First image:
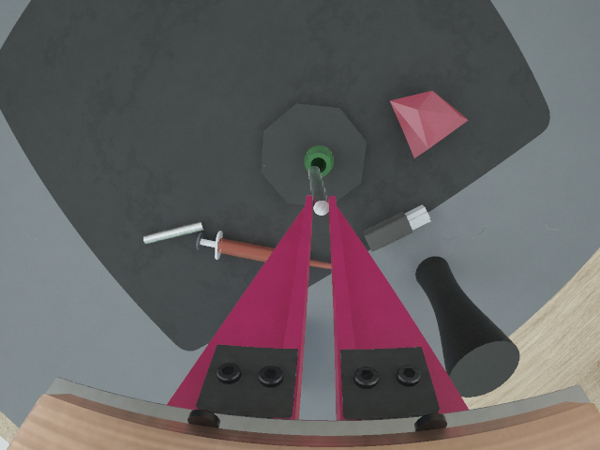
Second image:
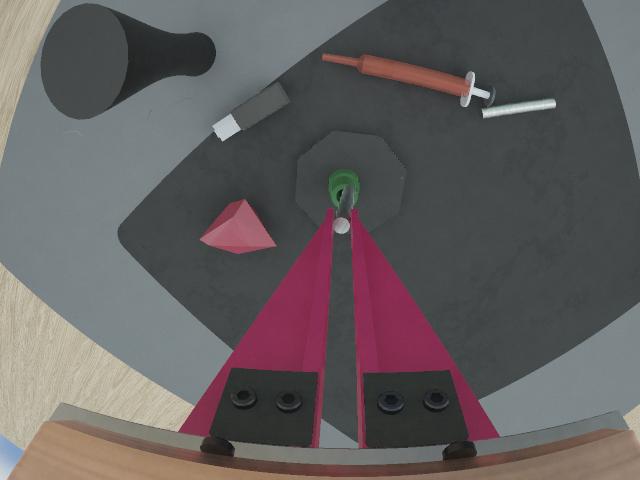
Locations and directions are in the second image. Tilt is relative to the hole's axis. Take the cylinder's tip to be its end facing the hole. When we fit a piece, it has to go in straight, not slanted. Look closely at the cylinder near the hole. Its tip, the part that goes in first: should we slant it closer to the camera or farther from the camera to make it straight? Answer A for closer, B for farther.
A
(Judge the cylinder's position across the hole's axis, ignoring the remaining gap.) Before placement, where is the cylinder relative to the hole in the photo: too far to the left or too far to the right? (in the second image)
It's too far to the right.
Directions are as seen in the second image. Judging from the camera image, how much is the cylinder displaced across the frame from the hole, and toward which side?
2.9 mm toward the right
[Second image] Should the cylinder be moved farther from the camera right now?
Yes
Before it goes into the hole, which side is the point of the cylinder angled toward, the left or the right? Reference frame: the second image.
It's angled toward the right.
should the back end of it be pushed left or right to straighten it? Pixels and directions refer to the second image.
right
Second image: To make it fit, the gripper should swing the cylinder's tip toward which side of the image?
Left
